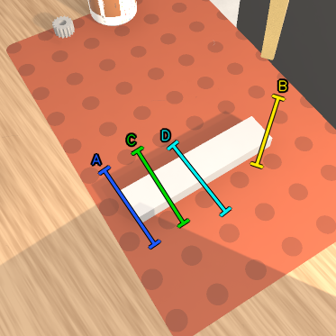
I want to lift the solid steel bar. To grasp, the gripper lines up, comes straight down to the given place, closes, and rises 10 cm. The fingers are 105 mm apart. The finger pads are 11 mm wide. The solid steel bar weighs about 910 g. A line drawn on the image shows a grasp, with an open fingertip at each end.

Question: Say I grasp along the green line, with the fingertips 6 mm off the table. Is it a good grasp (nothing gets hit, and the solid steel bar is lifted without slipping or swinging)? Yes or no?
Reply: No
